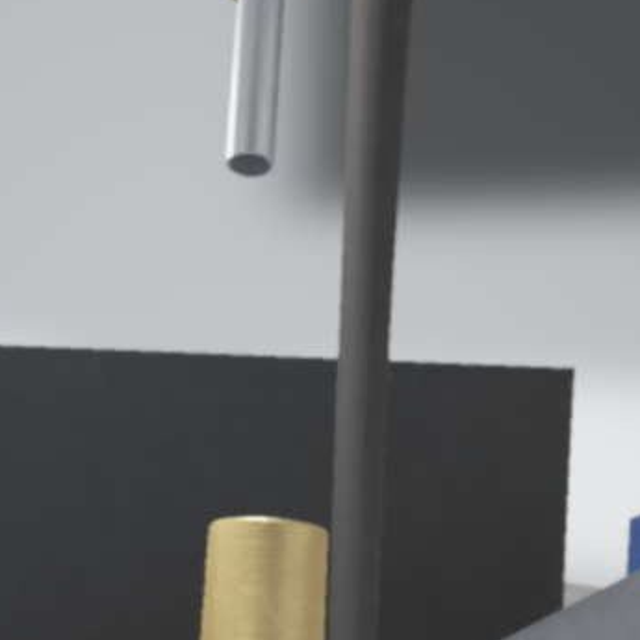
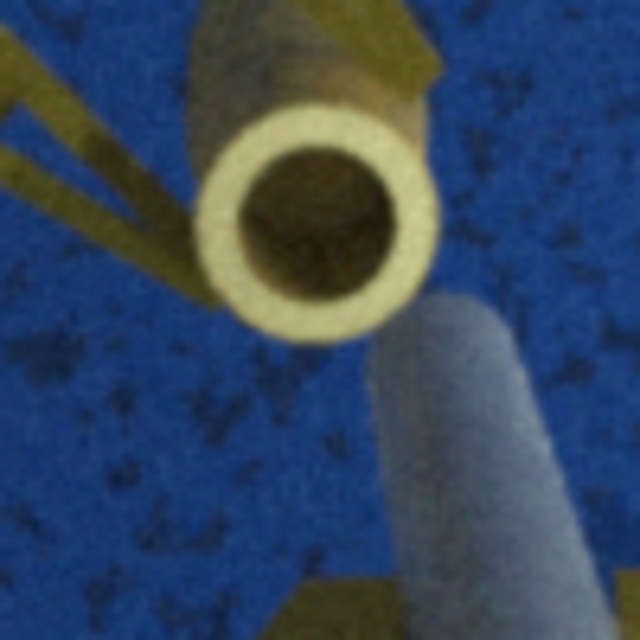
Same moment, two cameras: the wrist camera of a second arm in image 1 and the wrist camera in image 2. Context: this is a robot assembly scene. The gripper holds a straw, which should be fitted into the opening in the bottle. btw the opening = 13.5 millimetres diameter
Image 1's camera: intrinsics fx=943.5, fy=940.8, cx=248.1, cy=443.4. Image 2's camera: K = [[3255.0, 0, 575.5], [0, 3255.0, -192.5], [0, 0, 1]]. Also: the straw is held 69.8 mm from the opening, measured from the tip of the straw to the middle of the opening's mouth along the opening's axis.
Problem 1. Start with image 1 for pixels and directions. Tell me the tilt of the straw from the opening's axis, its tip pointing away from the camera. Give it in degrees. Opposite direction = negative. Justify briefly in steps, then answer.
Tip at [249, 165]
30 mm back along its center line: [259, 30]
If it were straight, that would be at [259, 30]
The difference has a component of 0.0 px away from the camera
At about 3.42 px/mm, that's 0.0 / 3.42 = 0.0 mm
Its tail end leans asin(0.0 / 30) = 0° that way
=> 0
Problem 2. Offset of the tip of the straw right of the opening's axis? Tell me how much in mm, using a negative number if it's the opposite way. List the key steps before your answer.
Tip at [249, 165], opening at [268, 528]
Gap along the axis ≈ 69.8 mm
Pushed straight in, it lands at [224, 527]
Its miss has a component of 44.2 px left
Scale that way ≈ 5.87 px/mm
Offset = 44.2 / 5.87 = 7.5 mm
=> -7.5
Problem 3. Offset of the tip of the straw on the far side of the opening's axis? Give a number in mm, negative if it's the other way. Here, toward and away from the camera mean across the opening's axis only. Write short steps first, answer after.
Tip at [249, 165], opening at [268, 528]
Gap along the axis ≈ 69.8 mm
Pushed straight in, it lands at [224, 527]
Its miss has a component of 1.2 px away from the camera
Scale that way ≈ 0.99 px/mm
Offset = 1.2 / 0.99 = 1.2 mm
=> 1.2
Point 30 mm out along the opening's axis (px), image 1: [278, 362]
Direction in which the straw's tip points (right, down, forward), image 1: [-0.06, 0.96, -0.25]
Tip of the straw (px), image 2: [440, 366]
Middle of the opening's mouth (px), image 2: [317, 224]
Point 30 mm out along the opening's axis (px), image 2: [326, 303]
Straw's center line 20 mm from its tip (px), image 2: [462, 452]
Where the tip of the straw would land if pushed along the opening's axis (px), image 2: [390, 167]
